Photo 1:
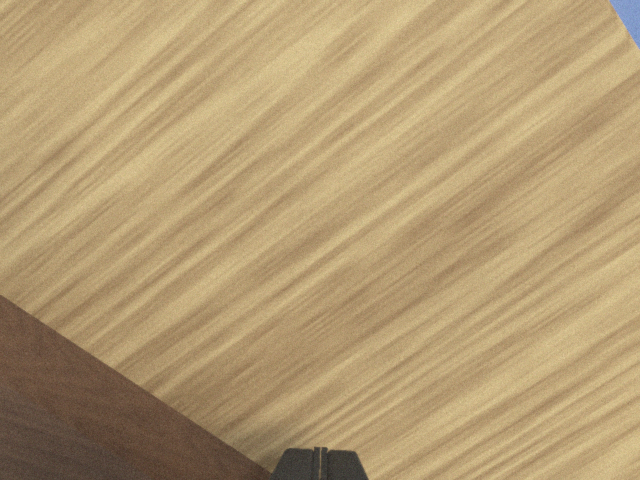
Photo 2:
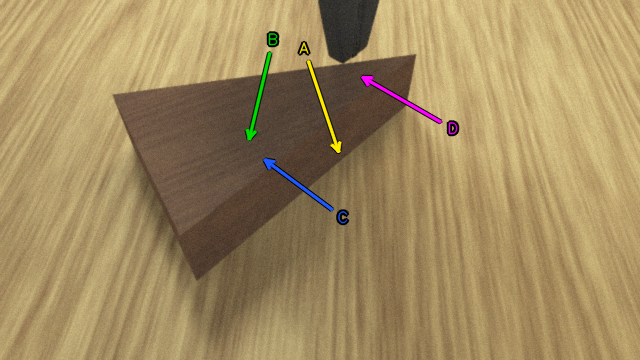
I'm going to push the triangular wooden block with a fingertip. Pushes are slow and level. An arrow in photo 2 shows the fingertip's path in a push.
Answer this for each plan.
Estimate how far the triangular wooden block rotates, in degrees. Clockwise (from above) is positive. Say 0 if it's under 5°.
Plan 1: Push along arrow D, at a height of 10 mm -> -18
